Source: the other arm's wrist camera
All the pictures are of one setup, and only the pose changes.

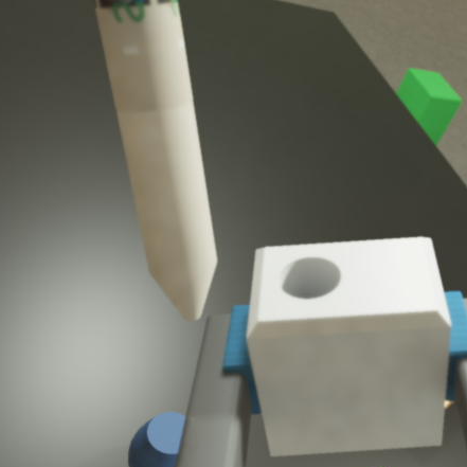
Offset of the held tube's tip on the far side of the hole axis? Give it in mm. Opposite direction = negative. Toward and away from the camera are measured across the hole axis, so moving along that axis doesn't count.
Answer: -4.9

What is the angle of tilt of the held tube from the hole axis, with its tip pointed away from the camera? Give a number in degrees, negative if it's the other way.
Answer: -15
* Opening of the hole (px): (309, 277)

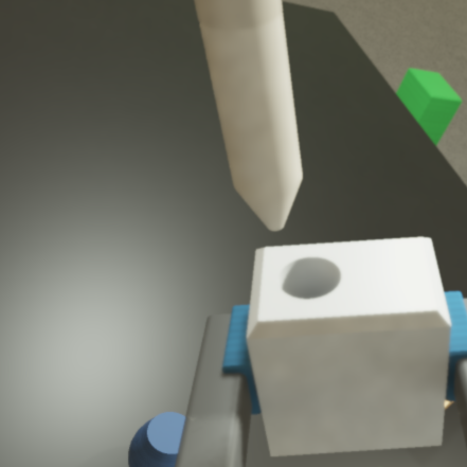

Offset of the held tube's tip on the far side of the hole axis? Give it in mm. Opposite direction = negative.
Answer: -0.2

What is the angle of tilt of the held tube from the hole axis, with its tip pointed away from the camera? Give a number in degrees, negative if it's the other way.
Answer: 2
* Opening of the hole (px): (309, 277)

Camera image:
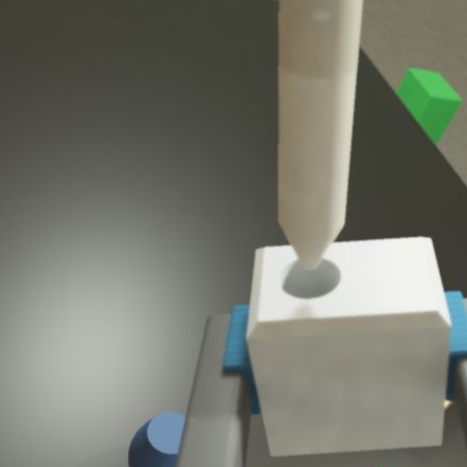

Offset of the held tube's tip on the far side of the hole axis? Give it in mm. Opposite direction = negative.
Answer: -2.5

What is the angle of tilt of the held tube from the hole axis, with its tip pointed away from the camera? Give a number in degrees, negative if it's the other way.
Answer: -2
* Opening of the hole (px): (309, 277)
